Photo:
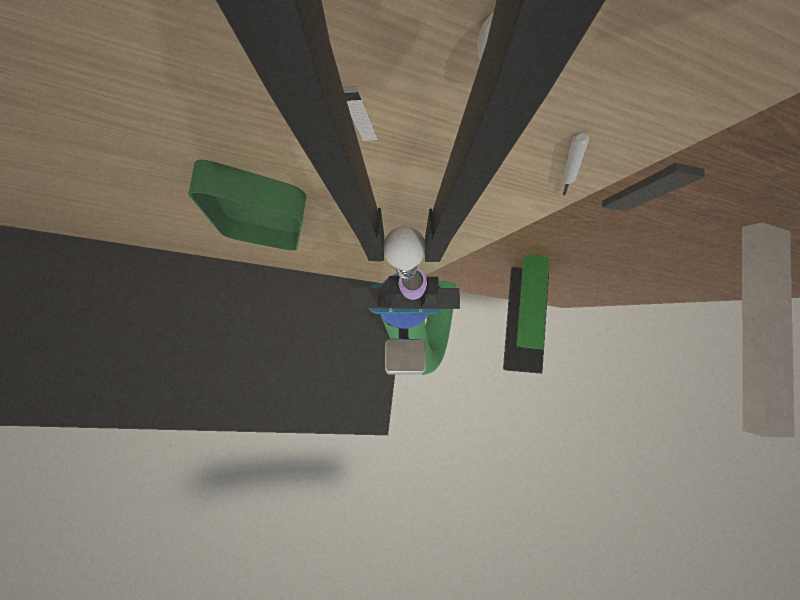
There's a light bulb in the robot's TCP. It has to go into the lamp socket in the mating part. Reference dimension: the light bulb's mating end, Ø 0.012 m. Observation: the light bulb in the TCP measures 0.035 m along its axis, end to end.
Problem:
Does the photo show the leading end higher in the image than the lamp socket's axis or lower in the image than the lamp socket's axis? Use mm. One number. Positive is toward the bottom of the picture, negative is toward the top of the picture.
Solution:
-3.8
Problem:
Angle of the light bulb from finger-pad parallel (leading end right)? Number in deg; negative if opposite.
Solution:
3
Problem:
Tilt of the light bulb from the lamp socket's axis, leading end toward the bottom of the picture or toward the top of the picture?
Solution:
down
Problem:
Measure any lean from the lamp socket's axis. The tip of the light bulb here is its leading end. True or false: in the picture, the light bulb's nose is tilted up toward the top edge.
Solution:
False
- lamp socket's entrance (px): (412, 279)
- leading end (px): (406, 269)
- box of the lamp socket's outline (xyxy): [401, 269, 423, 290]
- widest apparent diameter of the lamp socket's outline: 21 px
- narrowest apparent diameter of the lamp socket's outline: 21 px
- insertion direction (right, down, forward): [0.05, 0.07, 1.00]
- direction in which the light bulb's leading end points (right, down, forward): [0.06, 0.31, 0.95]
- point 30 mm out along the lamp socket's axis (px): (412, 271)
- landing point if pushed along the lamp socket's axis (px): (407, 273)
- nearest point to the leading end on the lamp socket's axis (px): (412, 276)
